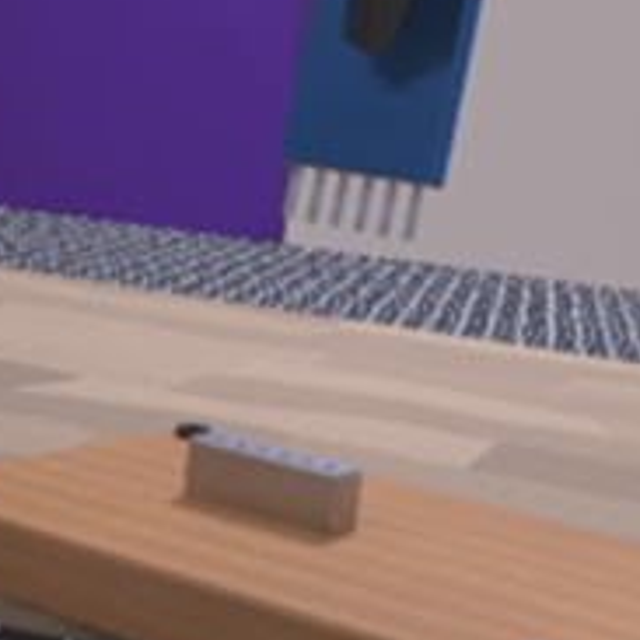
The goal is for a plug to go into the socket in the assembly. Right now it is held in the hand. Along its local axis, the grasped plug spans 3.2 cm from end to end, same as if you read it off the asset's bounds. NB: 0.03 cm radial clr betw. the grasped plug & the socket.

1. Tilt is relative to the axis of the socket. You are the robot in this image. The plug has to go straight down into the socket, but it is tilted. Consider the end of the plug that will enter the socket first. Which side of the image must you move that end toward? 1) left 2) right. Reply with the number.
2
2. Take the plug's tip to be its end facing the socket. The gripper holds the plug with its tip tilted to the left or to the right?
The tip is tilted to the left.
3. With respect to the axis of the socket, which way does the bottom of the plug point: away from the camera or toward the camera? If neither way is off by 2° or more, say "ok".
toward
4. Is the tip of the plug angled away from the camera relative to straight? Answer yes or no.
no
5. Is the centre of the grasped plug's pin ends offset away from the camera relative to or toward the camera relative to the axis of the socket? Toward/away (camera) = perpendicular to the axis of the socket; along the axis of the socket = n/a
toward
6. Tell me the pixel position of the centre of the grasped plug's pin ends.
[346, 229]
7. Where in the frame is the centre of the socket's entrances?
[274, 452]
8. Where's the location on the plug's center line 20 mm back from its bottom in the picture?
[379, 74]
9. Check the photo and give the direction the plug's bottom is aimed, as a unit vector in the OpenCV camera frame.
[-0.22, 0.96, -0.16]
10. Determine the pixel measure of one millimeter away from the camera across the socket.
1.6
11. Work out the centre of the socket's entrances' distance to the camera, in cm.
23.4 cm
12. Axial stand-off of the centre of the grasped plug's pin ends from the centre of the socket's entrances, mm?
32.1 mm
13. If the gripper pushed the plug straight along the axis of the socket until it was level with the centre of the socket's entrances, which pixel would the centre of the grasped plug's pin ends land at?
[316, 486]
